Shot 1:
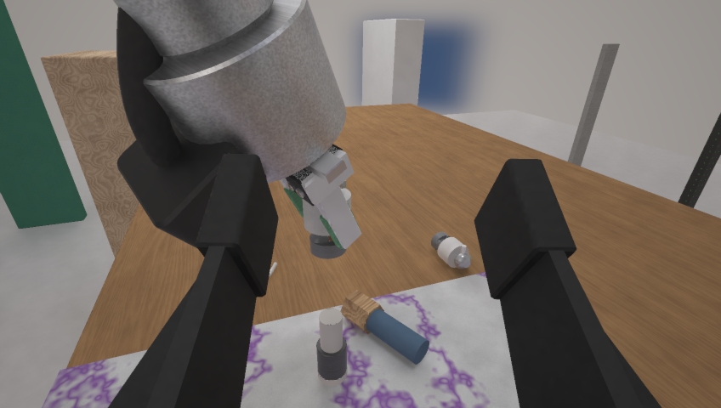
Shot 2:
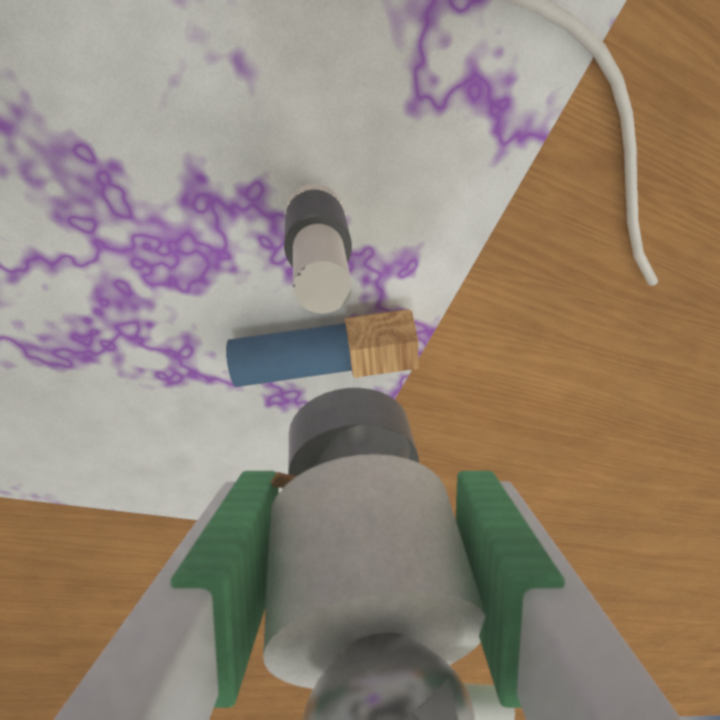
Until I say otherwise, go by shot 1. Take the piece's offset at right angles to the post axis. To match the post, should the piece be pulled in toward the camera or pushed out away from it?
Pulled in
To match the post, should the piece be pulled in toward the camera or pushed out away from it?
Pulled in
